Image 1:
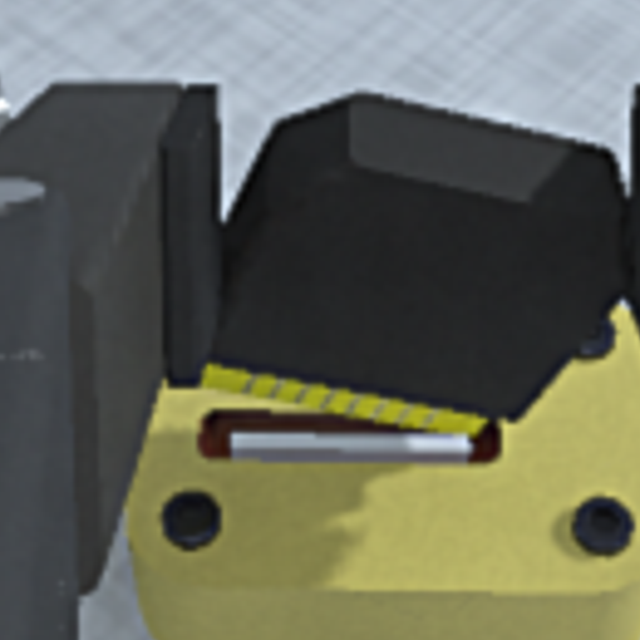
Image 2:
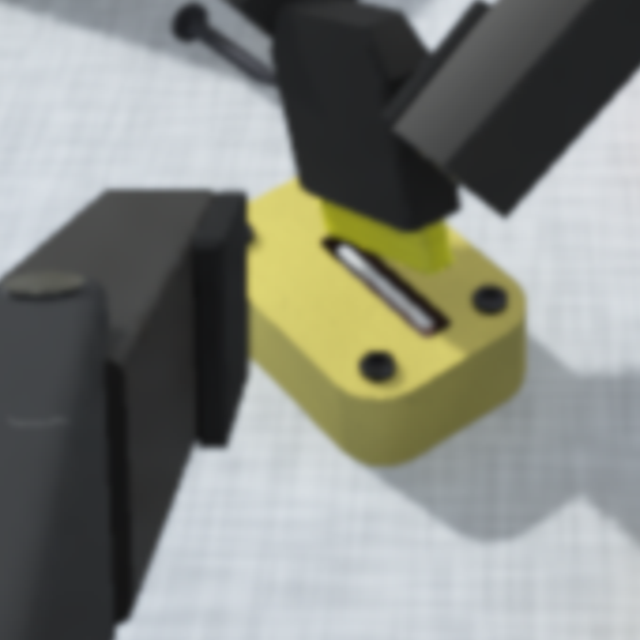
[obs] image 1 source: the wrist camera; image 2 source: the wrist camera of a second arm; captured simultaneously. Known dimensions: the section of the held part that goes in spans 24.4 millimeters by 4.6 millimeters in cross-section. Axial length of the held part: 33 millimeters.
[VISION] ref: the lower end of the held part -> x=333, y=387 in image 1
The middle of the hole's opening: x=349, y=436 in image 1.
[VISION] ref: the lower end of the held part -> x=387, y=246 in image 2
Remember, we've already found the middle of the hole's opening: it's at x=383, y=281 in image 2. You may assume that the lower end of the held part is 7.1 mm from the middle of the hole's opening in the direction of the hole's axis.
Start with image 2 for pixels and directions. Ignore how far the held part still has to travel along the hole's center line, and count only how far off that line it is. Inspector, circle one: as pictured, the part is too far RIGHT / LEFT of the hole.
Right
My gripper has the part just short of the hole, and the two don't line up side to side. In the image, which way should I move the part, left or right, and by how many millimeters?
Left, 0.8 mm
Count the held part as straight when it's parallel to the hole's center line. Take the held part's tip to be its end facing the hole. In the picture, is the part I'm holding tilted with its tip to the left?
No
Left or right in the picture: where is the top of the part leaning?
Left
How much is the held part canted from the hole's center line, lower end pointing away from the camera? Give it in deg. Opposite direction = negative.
-18.6
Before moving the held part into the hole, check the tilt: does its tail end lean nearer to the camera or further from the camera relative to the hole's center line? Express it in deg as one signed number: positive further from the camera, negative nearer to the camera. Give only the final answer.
+18.6
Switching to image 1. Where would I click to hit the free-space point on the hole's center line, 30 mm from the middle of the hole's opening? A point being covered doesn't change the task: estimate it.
x=347, y=197
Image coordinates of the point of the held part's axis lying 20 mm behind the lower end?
x=421, y=255
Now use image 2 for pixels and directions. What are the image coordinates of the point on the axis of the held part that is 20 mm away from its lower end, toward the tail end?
x=359, y=104
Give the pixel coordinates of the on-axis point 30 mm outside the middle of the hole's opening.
x=371, y=103
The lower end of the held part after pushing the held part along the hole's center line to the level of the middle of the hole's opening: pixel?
x=389, y=286
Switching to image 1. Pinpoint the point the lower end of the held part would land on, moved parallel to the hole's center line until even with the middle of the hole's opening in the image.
x=334, y=437
